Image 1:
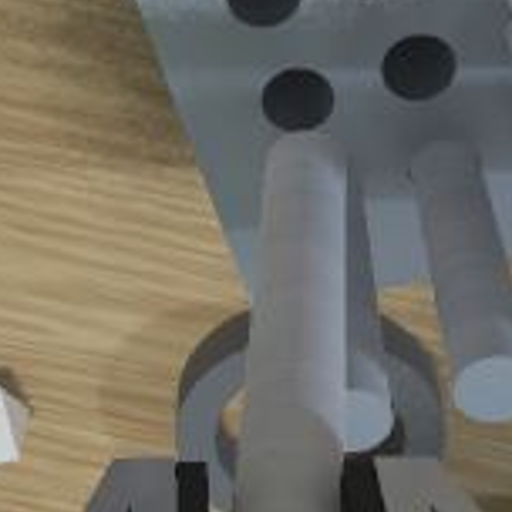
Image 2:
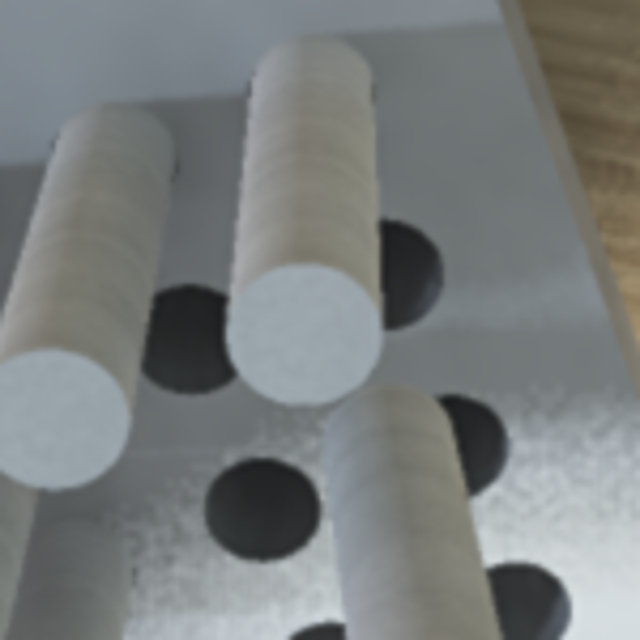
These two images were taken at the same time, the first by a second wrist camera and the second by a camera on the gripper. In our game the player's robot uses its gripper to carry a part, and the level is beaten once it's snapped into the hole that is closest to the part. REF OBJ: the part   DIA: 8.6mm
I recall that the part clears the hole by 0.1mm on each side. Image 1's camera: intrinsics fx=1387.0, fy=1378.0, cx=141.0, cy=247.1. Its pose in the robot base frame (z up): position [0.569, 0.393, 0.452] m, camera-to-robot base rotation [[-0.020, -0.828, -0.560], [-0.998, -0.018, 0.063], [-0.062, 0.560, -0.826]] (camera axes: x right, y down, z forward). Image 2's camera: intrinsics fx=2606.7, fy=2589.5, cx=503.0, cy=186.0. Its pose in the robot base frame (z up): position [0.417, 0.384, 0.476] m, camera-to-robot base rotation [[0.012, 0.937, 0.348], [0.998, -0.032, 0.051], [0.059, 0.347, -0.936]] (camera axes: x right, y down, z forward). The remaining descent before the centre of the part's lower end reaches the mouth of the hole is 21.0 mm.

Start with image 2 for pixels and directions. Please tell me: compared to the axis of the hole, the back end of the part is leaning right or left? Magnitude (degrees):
4° right
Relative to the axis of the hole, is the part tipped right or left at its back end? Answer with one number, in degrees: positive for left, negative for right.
-4
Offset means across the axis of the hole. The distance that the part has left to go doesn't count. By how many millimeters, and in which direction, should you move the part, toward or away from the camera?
3.3 mm toward the camera
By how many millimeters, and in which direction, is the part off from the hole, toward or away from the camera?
3.3 mm away from the camera
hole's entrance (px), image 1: (297, 100)
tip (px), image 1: (306, 165)
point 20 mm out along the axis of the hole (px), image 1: (303, 185)
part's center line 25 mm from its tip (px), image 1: (299, 300)
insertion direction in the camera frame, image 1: [0.06, -0.56, 0.83]
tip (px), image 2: (387, 442)
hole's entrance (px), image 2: (383, 275)
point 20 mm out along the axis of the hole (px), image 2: (388, 391)
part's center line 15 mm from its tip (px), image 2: (407, 551)
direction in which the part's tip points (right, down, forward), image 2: [-0.12, -0.35, 0.93]
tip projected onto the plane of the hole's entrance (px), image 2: (383, 316)
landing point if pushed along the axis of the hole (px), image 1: (299, 76)
